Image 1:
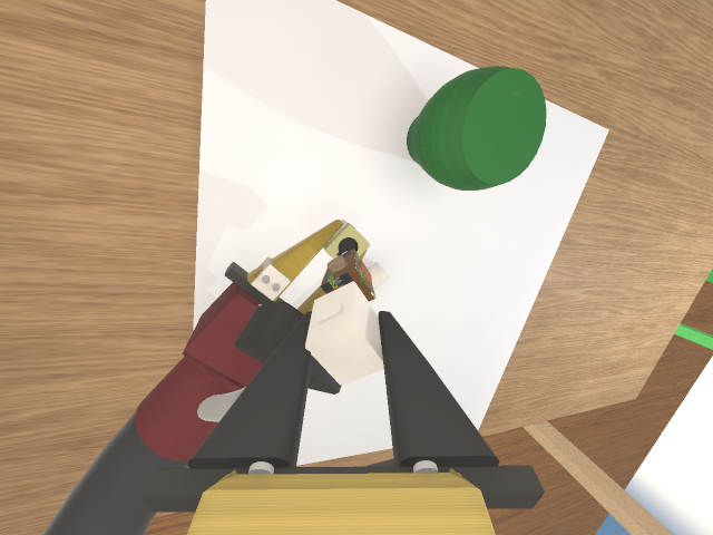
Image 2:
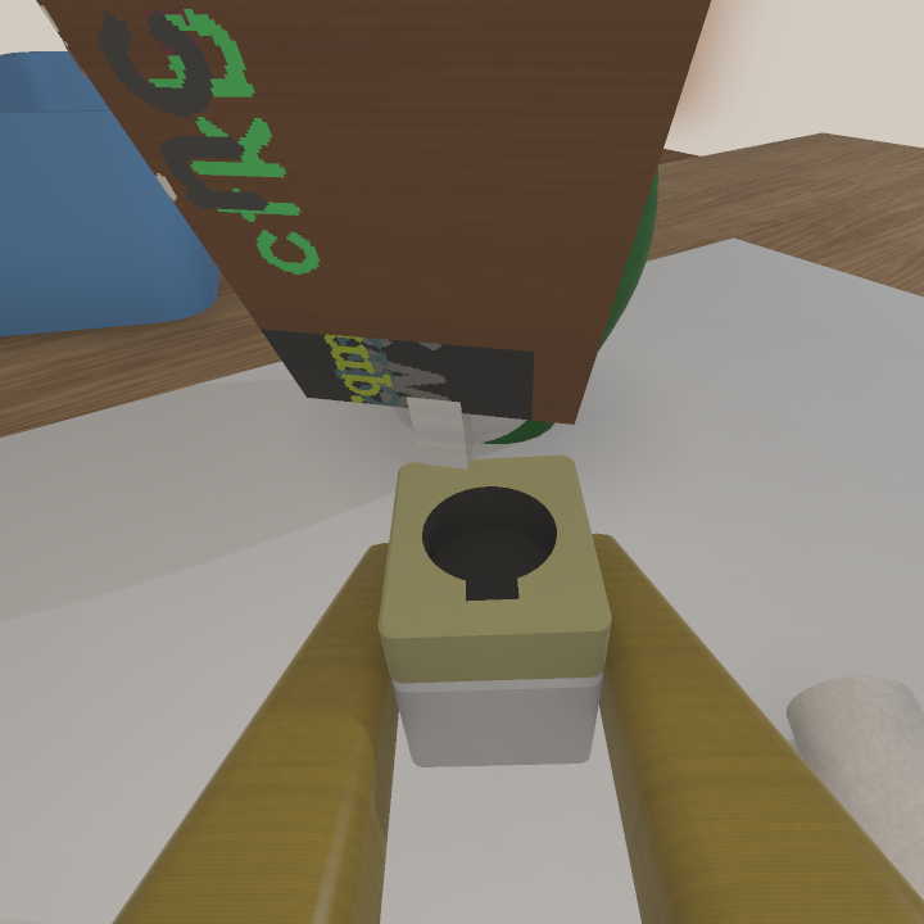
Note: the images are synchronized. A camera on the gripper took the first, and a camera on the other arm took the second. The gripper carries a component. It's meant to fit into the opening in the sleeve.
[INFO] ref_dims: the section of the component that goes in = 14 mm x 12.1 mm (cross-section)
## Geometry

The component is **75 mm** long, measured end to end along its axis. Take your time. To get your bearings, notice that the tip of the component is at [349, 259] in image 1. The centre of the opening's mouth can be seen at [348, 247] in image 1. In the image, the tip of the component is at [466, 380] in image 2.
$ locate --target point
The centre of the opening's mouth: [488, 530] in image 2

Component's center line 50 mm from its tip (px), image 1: [348, 313]
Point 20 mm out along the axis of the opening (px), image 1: [355, 255]
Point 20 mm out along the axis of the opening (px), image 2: [480, 356]
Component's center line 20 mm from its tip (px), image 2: [438, 95]
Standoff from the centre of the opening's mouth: 21 mm
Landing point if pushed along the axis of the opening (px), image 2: [479, 566]
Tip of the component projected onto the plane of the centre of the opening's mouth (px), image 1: [342, 251]

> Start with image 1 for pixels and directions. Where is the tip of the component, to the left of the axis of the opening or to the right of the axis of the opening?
Left

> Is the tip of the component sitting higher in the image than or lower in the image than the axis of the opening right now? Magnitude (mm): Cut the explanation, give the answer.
Lower, 2 mm

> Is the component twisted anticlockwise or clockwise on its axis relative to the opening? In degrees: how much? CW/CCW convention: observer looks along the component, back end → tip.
Clockwise, 12°

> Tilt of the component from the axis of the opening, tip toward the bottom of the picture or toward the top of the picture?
Up

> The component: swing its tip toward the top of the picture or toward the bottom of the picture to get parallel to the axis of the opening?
Down

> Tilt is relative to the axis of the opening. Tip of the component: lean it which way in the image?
Left

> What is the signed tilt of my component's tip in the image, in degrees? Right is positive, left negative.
14°
